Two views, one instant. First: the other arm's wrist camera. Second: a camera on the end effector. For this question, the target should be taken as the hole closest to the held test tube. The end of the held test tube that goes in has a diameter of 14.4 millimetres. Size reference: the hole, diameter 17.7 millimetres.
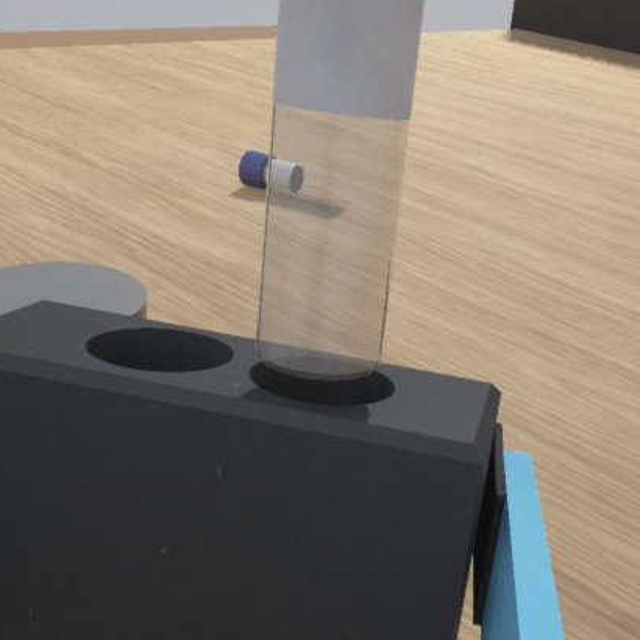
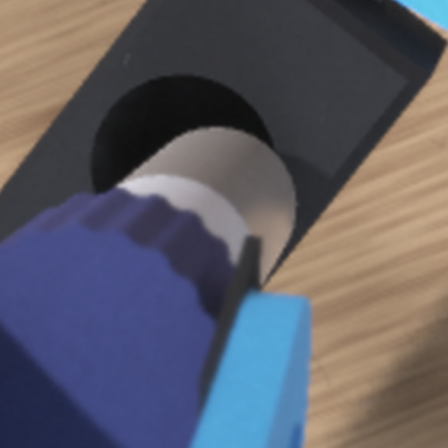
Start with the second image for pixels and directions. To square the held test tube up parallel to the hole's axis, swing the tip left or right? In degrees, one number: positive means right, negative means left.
0

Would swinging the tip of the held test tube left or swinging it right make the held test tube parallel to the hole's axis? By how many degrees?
0°

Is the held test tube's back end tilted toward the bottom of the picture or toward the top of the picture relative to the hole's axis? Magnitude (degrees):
down, 1°

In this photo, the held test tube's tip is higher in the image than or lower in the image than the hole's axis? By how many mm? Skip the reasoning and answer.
lower, 2.7 mm

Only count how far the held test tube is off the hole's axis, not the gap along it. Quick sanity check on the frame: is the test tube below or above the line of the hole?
Below
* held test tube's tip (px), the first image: [318, 361]
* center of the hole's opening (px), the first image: [322, 379]
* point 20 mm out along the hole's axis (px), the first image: [341, 214]
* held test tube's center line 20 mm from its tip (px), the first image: [334, 185]
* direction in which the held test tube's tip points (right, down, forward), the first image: [-0.12, 0.94, 0.32]
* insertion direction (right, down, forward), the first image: [-0.14, 0.94, 0.31]
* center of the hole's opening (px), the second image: [183, 167]
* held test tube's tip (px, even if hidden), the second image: [219, 202]
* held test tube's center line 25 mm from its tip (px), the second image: [170, 259]
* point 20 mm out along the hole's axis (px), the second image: [140, 201]
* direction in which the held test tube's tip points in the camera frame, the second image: [0.03, -0.14, 0.99]
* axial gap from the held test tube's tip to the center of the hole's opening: 3.8 mm
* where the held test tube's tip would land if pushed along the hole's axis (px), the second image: [226, 196]
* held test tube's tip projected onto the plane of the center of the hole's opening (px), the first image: [314, 391]

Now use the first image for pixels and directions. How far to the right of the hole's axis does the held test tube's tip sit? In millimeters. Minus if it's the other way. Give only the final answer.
-0.8

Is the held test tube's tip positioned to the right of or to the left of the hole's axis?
left
